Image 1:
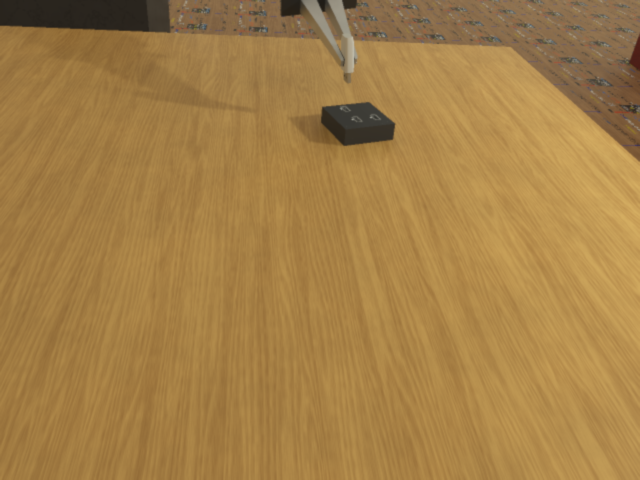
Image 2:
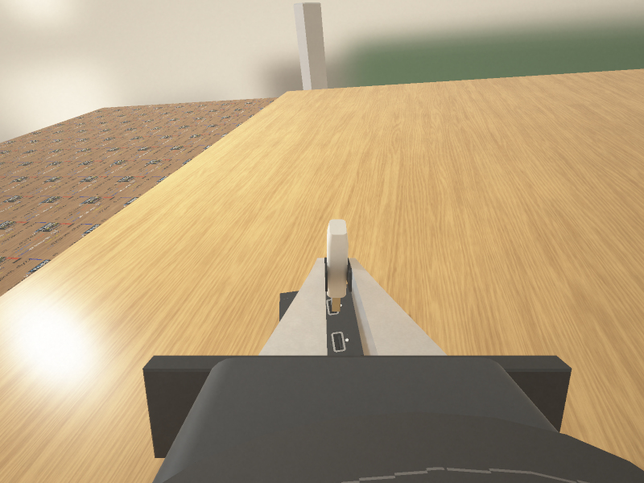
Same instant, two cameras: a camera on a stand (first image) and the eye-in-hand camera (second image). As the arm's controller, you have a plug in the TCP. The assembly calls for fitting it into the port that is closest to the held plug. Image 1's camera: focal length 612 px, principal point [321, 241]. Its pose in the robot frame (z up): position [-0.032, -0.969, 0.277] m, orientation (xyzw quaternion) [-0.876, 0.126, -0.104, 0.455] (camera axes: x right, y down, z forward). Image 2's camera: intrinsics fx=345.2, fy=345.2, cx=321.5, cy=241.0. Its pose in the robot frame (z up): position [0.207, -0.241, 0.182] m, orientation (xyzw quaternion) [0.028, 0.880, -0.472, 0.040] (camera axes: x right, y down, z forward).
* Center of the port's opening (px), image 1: [345, 108]
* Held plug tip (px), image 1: [347, 81]
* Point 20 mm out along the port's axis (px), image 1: [346, 91]
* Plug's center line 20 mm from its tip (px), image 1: [347, 63]
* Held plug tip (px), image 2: [335, 303]
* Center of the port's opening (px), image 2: [338, 341]
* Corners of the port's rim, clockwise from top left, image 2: [333, 334], [340, 333], [343, 349], [335, 350]
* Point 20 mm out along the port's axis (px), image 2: [335, 317]
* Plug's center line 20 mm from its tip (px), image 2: [336, 275]
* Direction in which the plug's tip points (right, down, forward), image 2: [0.00, 0.83, 0.55]
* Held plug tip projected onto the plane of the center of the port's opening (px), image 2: [339, 342]
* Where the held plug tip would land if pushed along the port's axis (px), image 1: [344, 108]
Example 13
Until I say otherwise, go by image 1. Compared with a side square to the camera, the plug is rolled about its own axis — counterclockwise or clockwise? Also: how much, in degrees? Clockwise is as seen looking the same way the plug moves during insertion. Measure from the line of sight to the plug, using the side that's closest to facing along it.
Can't tell exactly from this view: somewhere between 6° counterclockwise and 48° counterclockwise. I'd look again from closer, or from another side.
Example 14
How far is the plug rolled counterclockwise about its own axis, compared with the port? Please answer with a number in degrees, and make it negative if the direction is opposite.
-5
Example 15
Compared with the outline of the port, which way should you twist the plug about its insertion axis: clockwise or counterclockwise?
Twist it counterclockwise.
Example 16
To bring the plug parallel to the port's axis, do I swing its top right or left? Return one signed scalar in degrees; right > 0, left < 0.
+5
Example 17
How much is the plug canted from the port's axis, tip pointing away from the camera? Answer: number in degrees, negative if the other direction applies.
+2
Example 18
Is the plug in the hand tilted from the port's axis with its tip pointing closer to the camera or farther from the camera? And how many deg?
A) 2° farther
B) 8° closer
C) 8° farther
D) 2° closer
A
